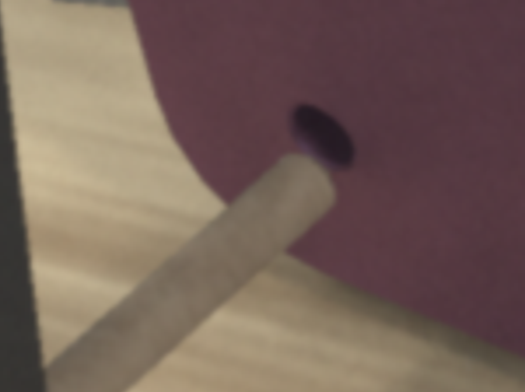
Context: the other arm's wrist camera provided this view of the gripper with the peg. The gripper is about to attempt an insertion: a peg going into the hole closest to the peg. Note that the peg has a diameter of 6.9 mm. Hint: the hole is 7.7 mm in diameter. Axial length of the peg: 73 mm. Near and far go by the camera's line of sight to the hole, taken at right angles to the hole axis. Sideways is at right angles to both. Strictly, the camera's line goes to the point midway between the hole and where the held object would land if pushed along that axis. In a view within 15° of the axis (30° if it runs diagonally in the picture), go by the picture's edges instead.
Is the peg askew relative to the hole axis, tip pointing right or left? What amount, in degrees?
Right, 5.0°

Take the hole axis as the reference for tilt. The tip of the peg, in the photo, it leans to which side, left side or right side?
right

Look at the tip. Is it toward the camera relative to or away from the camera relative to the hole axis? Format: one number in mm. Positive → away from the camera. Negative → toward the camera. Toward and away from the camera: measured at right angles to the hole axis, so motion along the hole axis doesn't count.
1

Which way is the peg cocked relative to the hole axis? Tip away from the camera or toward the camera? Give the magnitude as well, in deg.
Toward, 3.8°

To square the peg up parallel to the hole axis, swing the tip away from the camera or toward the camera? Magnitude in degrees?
Away, 3.8°
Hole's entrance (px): [321, 137]
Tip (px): [316, 174]
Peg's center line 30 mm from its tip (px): [109, 359]
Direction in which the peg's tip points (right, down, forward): [0.61, -0.64, 0.46]
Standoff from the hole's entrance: 3 mm
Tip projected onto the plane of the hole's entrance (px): [331, 157]
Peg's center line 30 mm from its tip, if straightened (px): [134, 372]
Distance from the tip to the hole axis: 3 mm
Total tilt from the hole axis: 6.3°
